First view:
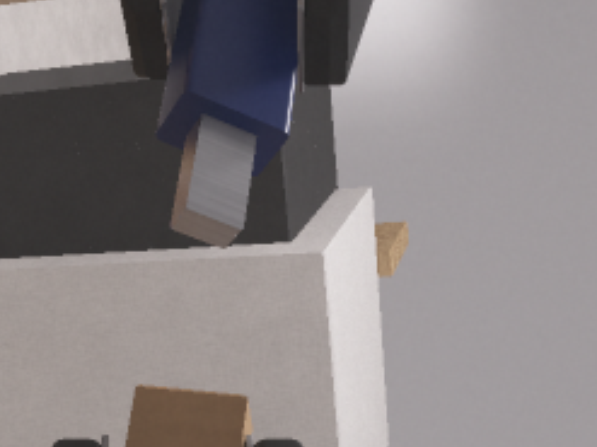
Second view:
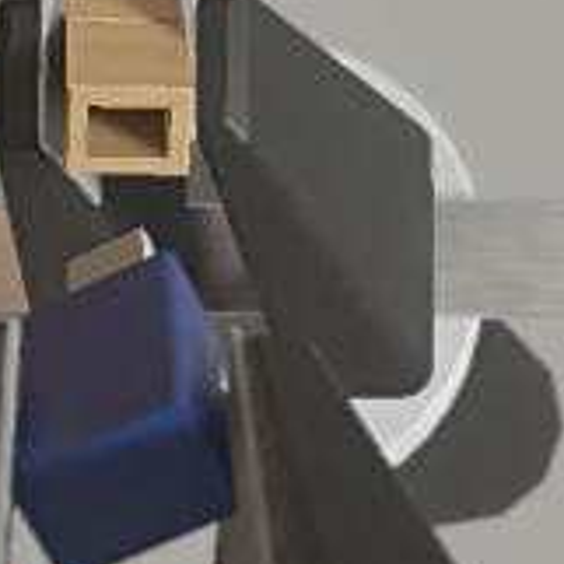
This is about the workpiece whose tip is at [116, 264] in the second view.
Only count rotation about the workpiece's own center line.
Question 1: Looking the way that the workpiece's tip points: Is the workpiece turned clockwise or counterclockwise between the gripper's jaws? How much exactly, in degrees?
29° counterclockwise

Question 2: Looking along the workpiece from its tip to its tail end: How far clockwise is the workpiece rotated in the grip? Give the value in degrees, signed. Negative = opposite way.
29

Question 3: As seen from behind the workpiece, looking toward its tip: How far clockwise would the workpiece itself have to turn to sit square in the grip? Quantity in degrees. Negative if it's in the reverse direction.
29
